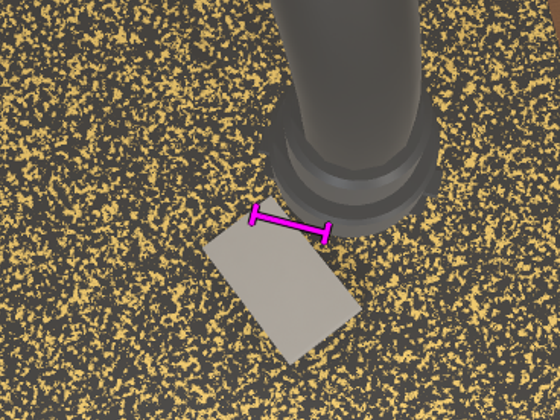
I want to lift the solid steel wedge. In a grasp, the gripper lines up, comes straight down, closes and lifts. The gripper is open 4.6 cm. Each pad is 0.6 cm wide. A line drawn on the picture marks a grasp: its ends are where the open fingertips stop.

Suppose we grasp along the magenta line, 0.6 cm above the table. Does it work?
No.
